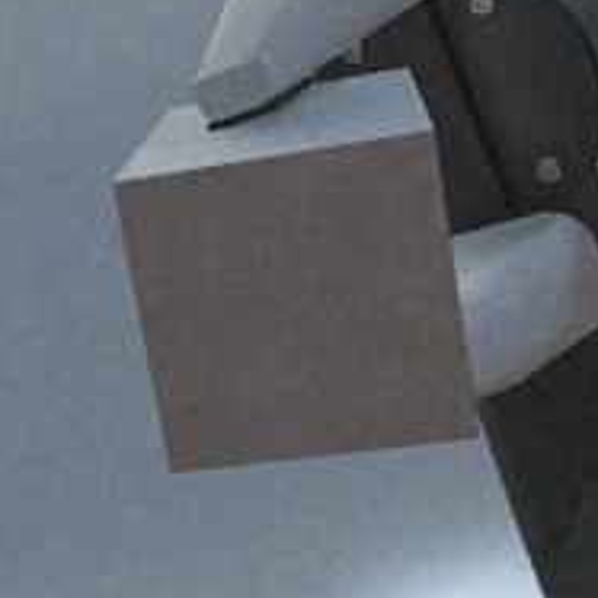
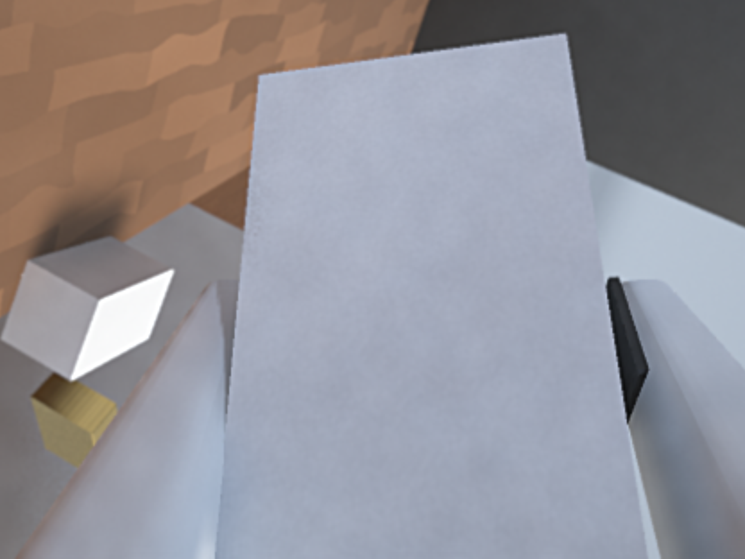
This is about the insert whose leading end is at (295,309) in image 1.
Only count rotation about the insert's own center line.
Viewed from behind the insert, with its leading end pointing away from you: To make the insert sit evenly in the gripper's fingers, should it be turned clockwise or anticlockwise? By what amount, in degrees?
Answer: Clockwise, 13°
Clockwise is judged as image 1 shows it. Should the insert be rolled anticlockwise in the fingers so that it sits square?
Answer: Yes
